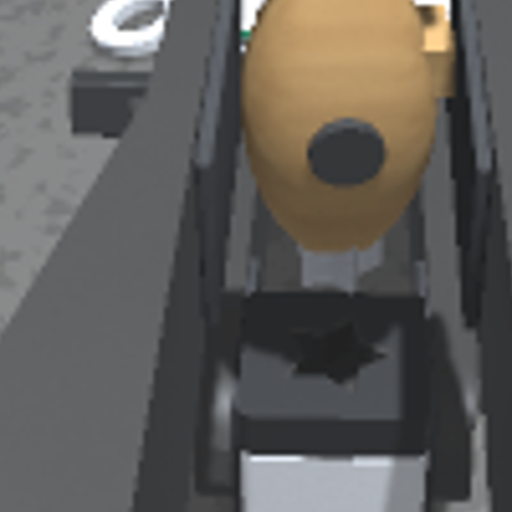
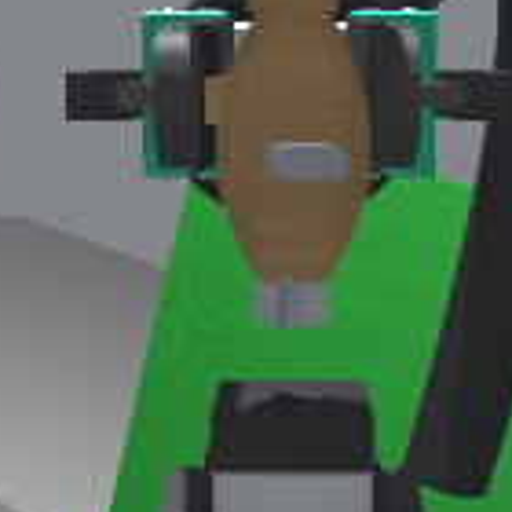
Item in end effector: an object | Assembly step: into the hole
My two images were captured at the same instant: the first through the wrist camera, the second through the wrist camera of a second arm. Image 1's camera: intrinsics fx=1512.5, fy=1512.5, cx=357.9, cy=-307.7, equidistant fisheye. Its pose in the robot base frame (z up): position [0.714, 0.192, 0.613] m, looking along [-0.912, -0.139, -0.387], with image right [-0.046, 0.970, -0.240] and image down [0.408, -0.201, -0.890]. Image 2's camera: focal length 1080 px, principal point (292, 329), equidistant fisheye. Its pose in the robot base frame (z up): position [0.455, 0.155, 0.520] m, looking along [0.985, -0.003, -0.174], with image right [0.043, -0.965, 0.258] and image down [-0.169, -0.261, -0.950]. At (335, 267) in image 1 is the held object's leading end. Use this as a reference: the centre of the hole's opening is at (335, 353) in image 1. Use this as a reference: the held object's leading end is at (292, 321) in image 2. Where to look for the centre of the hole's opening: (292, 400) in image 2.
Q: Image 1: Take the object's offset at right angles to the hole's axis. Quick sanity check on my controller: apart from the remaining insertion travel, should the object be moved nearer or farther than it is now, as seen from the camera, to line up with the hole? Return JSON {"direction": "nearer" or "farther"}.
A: {"direction": "nearer"}
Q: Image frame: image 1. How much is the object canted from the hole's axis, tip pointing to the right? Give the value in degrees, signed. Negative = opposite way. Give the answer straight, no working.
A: 0
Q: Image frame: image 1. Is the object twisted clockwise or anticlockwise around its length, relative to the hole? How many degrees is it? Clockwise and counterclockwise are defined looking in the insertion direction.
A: Anticlockwise, 6 deg
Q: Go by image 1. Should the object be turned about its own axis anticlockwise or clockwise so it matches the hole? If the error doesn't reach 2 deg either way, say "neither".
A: Clockwise
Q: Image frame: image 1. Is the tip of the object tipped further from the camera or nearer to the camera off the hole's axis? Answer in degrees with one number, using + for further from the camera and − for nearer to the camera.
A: 0
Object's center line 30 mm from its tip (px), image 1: (338, 48)
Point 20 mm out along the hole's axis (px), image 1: (336, 224)
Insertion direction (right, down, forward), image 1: [-0.02, 0.93, 0.36]
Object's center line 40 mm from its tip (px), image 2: (292, 13)
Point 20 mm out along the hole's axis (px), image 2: (292, 254)
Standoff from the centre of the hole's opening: 11.5 mm
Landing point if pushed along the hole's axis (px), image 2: (292, 405)
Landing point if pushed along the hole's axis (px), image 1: (334, 338)
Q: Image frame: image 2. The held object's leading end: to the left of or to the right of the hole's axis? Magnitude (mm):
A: 0.0 mm
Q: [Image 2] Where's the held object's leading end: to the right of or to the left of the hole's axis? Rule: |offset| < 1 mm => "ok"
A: ok
